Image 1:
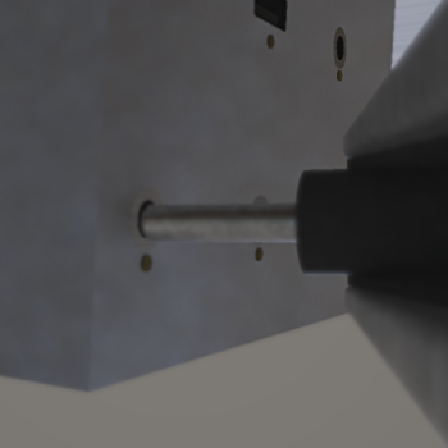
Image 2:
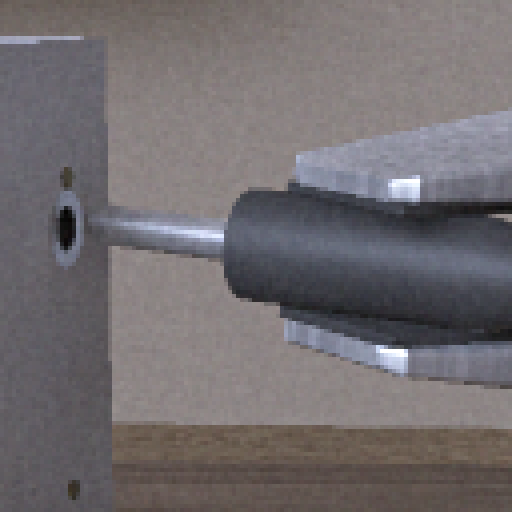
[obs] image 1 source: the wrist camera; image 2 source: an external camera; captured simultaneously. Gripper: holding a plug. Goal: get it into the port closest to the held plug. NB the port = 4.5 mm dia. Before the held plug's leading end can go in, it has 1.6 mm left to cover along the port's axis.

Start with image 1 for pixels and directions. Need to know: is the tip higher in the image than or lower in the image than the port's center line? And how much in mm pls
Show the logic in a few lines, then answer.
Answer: Tip at [145, 222], port at [147, 219]
Gap along the axis ≈ 1.6 mm
Pushed straight in, it lands at [133, 222]
Its miss has a component of 3.9 px toward the bottom of the picture
Scale that way ≈ 8.83 px/mm
Offset = 3.9 / 8.83 = 0.4 mm
=> 0.4 mm lower
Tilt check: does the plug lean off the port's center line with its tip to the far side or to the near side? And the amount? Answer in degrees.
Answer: 8° to the near side
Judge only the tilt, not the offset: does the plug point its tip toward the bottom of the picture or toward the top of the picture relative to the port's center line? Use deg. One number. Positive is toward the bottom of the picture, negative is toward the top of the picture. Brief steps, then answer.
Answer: Tip at [145, 222]
30 mm back along its center line: [427, 221]
If it were straight, that would be at [419, 241]
The difference has a component of 21.0 px toward the top of the picture
At about 10.38 px/mm, that's 21.0 / 10.38 = 2.0 mm
Its back end leans asin(2.0 / 30) = 4° that way, so its tip points toward the bottom of the picture
=> 4
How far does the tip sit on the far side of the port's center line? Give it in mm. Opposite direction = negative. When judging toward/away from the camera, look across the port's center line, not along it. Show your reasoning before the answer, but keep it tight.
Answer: Image 1: tip at [145, 222], port at [147, 219]
Image 2: tip at [93, 223], port at [66, 228]
Let g be the gap along the axis, d the offset away from image 1's camera, and s the offset downward in image 1
s ≈ 0.4 mm
In image 1 it looks -0.1 mm out along the axis: 0.86 g + 0.51 d = -0.1
In image 2 it looks 2.6 mm out along the axis: 0.9 g - 0.42 d - 0.03 s = 2.6
Solving: g = 1.6 mm, d = -2.8 mm
=> -2.8
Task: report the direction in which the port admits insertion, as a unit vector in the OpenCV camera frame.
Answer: [-0.88, -0.06, 0.48]
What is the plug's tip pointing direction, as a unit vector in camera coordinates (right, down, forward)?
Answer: [-0.94, 0.01, 0.35]
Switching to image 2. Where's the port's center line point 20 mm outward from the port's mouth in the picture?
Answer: [255, 236]
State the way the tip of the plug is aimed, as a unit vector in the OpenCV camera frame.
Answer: [-0.87, -0.20, 0.45]
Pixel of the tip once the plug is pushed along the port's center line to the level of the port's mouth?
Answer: [78, 222]
